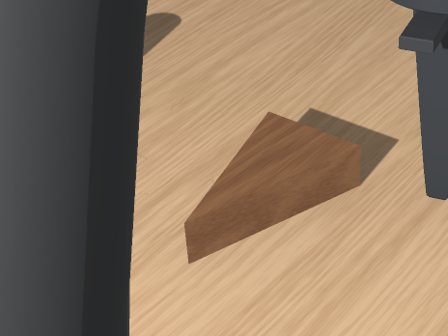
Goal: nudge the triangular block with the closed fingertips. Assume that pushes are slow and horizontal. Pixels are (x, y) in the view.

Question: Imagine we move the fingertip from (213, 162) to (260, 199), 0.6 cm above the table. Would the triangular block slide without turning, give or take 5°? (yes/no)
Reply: no
